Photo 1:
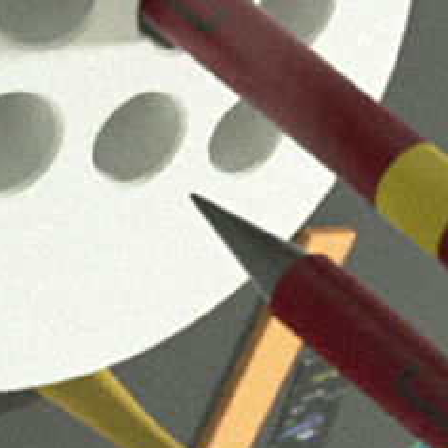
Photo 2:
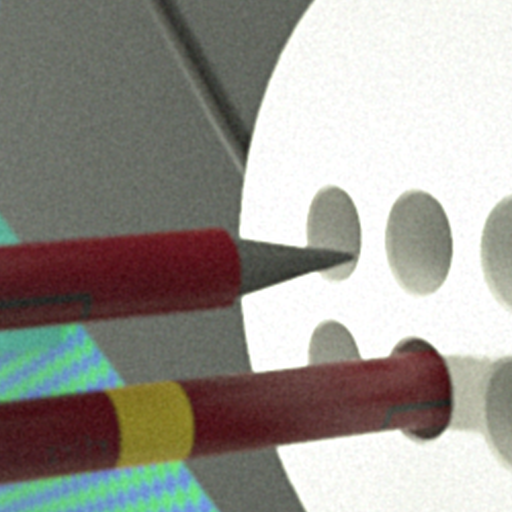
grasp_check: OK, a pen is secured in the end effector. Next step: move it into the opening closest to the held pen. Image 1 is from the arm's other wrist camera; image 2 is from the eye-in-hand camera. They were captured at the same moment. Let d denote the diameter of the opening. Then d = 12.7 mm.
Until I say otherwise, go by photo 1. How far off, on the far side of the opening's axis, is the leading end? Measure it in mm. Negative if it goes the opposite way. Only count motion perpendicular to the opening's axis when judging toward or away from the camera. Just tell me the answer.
-3
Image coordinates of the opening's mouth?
(140, 140)
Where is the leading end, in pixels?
(191, 195)
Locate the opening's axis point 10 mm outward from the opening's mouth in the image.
(201, 191)
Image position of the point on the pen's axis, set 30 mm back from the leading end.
(382, 355)
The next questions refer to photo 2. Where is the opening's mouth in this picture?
(417, 243)
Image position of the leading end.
(352, 256)
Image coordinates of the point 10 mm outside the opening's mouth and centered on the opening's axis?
(346, 249)
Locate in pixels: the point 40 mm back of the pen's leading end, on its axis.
(32, 285)
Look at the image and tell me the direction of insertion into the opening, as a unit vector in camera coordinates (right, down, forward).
[0.94, -0.09, 0.33]
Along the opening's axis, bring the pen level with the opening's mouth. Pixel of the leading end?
(432, 249)
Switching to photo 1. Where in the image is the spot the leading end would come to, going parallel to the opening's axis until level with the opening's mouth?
(123, 137)
